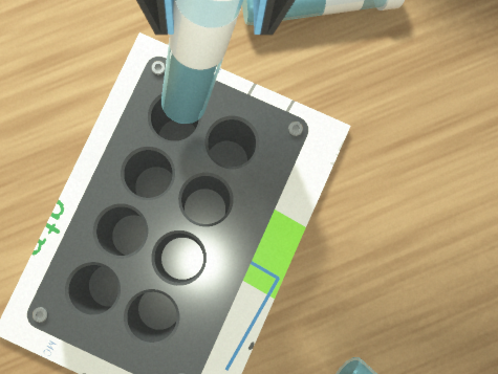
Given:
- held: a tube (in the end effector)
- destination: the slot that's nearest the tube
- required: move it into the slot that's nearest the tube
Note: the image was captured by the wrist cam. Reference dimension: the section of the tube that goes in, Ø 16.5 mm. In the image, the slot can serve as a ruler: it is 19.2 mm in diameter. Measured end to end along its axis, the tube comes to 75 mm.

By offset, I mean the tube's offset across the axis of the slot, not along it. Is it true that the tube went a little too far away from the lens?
No
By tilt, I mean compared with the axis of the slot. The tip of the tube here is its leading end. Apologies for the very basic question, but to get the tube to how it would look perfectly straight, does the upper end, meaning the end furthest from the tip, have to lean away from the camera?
No
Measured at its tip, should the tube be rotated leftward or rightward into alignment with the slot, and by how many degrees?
Rightward, 9°
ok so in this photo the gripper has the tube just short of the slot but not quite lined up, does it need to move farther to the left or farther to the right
farther to the left
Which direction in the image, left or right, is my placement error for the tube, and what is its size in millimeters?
Right, 4.1 mm
